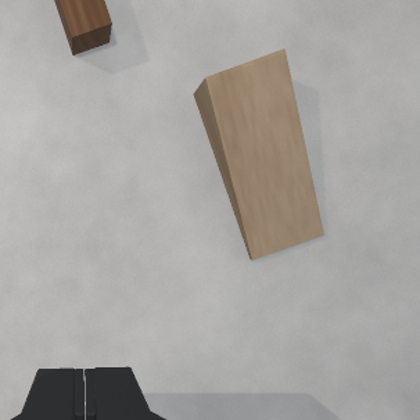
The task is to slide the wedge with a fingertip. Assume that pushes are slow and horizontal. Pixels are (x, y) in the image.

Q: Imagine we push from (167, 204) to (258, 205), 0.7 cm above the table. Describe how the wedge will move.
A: It slides, and turns counterclockwise by about 25° (seen from above).

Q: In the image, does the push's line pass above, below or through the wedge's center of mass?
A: Below it

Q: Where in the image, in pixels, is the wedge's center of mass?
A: (255, 139)
